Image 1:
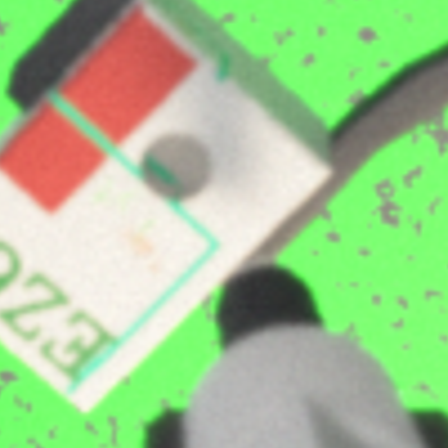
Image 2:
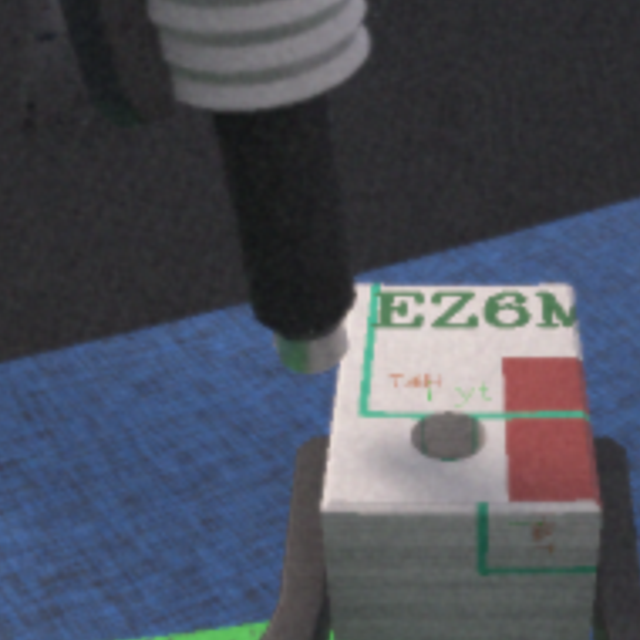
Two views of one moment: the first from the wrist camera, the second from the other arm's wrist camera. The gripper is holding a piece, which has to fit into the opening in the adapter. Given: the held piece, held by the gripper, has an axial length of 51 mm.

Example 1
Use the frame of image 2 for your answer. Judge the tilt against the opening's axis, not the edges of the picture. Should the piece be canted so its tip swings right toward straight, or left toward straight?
Left

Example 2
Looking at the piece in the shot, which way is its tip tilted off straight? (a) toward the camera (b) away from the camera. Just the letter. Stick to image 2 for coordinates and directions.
b

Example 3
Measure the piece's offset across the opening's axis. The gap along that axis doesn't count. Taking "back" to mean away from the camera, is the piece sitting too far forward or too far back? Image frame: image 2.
too far back

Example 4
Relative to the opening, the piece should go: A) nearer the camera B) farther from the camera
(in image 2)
A

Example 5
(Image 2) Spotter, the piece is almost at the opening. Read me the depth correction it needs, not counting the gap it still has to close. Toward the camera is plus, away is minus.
+1.5 mm

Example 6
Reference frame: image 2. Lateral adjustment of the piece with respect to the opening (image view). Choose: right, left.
Right

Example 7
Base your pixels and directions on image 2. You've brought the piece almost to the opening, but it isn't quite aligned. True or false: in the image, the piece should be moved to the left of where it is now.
False
